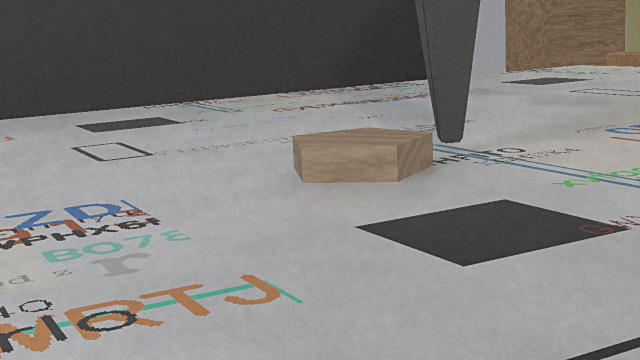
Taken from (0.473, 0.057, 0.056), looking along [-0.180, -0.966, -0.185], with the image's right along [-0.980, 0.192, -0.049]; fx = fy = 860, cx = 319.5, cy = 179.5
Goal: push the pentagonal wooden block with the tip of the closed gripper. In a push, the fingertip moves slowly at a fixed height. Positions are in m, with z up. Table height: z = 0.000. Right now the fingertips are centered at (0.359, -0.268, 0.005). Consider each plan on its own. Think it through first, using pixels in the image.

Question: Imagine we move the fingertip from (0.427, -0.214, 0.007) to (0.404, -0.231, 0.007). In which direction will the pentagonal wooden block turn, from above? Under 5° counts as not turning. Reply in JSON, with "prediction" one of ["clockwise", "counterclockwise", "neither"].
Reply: Center of mass: (358, 154)
Path: (304, 171) to (360, 157)
Looking along the push, its line passes 0.010 m right of the center of mass.
Pushing on the right turns it counterclockwise.
Answer: {"prediction": "counterclockwise"}

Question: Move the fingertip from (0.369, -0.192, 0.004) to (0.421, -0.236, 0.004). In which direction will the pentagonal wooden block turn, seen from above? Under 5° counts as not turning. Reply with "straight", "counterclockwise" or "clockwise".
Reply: Center of mass: (358, 154)
Path: (501, 176) to (311, 168)
Looking along the push, its line passes 0.020 m left of the center of mass.
Pushing on the left turns it clockwise.
Answer: clockwise

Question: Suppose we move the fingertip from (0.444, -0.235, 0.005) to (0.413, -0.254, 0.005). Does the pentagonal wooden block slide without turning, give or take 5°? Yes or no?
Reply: Center of mass: (358, 154)
Path: (247, 170) to (322, 156)
Looking along the push, its line passes 0.013 m left of the center of mass.
Pushing on the left turns it clockwise.
Answer: No

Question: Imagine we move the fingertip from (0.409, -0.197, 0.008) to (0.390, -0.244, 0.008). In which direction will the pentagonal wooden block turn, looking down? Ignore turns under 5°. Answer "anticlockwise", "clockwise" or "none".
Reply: Center of mass: (358, 154)
Path: (372, 171) to (389, 146)
Looking along the push, its line passes 0.011 m right of the center of mass.
Pushing on the right turns it counterclockwise.
Answer: anticlockwise

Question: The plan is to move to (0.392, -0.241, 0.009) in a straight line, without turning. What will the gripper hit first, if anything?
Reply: Path of the gripper's tip: (450, 141) to (386, 145)
Height above the table: 0.005 m to 0.009 m
After 0.021 m, a finger hits the pentagonal wooden block at (413, 131).
Answer: The pentagonal wooden block

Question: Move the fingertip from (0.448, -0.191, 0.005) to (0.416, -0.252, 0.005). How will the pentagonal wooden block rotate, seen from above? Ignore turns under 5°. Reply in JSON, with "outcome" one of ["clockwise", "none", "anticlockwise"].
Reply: Center of mass: (358, 154)
Path: (249, 197) to (315, 158)
Looking along the push, its line passes 0.016 m left of the center of mass.
Pushing on the left turns it clockwise.
Answer: {"outcome": "clockwise"}

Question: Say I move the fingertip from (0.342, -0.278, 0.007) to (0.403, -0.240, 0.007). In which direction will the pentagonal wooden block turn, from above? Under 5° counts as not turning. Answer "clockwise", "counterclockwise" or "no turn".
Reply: Center of mass: (358, 154)
Path: (480, 130) to (359, 155)
Looking along the push, its line passes 0.005 m left of the center of mass.
Pushing on the left turns it clockwise.
Answer: clockwise

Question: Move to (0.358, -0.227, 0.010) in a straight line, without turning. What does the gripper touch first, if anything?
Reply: Path of the gripper's tip: (450, 141) to (490, 140)
Height above the table: 0.005 m to 0.010 m
Nothing is in the way.
Answer: Nothing
